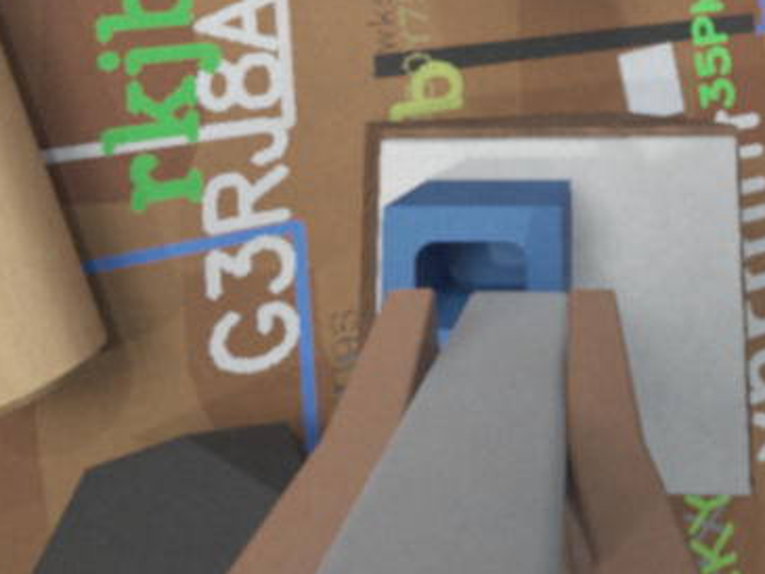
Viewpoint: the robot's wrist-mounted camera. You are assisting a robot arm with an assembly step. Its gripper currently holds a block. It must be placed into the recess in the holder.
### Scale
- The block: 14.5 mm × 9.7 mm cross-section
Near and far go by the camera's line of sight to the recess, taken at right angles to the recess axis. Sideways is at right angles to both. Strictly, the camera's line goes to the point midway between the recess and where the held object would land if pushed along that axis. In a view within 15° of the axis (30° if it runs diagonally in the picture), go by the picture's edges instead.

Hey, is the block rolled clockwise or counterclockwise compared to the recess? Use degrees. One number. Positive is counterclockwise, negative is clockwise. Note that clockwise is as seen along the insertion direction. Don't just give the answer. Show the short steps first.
Across its tip, its midline runs from (472, 327) to (566, 327)
Matched to the recess, that would run from (472, 328) to (566, 326)
So it's rolled about 1° clockwise
Answer: -1

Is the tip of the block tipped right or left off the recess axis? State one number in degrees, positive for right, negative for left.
-1

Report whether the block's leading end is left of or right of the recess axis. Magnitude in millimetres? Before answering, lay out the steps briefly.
Tip at (519, 327), recess at (470, 285)
Gap along the axis ≈ 9.4 mm
Pushed straight in, it lands at (527, 306)
Its miss has a component of 60.2 px right
Scale that way ≈ 6.47 px/mm
Offset = 60.2 / 6.47 = 9.3 mm
Answer: right, 9.3 mm

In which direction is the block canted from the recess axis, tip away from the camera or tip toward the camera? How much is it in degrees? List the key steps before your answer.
If it were straight, the block would be seen about 20° from end-on
It's seen about 16° from end-on
Its back end leans 20 - 16 = 4° toward the camera, so its tip points away from the camera
Answer: away, 4 deg
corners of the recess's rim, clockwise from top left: (414, 241), (527, 241), (527, 330), (412, 330)
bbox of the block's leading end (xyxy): [471, 295, 566, 360]
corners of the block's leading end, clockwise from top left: (473, 295), (566, 295), (566, 360), (471, 360)
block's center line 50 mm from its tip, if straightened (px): (433, 559)
